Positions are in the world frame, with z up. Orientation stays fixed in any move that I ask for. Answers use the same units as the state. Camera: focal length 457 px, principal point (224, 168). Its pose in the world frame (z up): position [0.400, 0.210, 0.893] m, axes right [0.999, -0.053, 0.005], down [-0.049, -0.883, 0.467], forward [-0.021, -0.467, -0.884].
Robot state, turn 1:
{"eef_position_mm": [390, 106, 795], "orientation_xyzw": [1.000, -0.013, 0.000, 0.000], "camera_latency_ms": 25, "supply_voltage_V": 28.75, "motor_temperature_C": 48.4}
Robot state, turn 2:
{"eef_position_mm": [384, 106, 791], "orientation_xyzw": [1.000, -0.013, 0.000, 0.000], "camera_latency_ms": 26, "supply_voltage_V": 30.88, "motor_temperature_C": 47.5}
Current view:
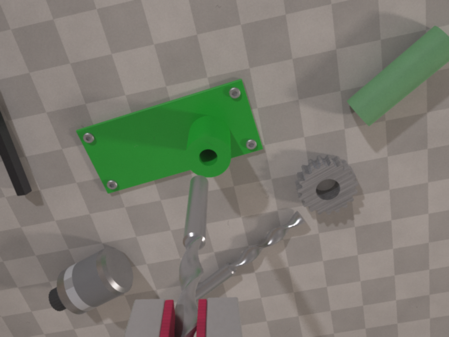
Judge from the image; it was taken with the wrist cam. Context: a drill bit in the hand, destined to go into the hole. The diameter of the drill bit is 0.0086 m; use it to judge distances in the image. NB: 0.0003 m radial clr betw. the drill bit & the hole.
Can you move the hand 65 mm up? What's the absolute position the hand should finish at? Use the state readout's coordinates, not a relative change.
[384, 106, 856]

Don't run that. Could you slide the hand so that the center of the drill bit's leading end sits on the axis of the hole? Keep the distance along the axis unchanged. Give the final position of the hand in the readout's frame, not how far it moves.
[388, 110, 791]
